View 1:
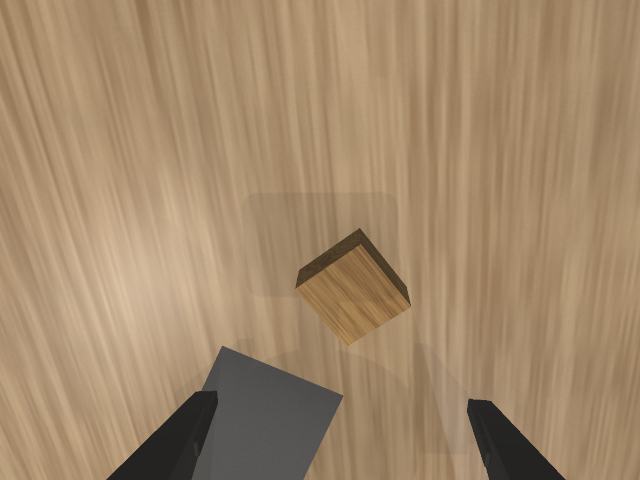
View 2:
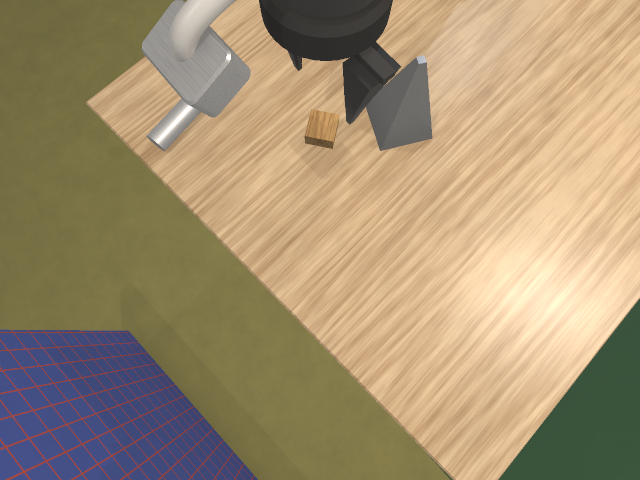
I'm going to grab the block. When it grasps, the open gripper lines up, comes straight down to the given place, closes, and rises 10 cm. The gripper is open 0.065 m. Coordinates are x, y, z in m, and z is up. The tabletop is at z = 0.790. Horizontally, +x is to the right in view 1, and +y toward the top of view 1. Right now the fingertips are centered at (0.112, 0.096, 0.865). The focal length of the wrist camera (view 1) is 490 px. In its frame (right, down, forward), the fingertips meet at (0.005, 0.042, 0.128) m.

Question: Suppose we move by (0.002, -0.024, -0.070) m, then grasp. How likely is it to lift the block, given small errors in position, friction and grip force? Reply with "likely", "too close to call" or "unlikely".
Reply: unlikely
